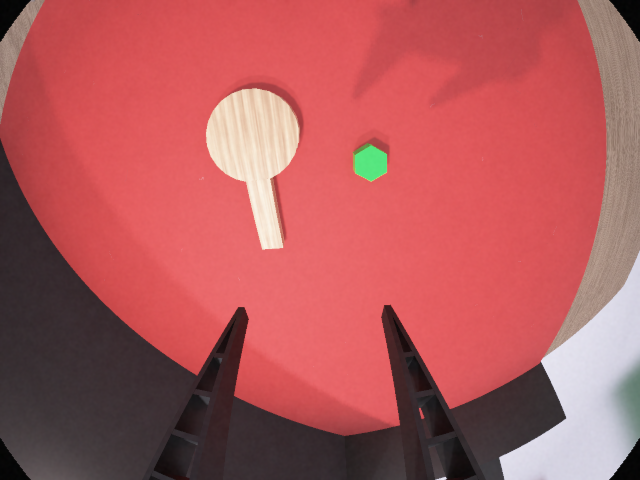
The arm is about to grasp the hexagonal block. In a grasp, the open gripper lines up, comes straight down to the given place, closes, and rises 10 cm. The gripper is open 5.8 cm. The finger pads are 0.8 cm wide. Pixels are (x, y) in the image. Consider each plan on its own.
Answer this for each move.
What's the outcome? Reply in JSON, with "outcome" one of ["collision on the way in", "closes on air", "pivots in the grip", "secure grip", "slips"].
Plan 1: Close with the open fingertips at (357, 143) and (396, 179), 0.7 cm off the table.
{"outcome": "secure grip"}
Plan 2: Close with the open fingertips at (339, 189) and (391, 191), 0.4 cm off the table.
{"outcome": "closes on air"}
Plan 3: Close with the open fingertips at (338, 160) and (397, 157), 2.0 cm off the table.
{"outcome": "closes on air"}
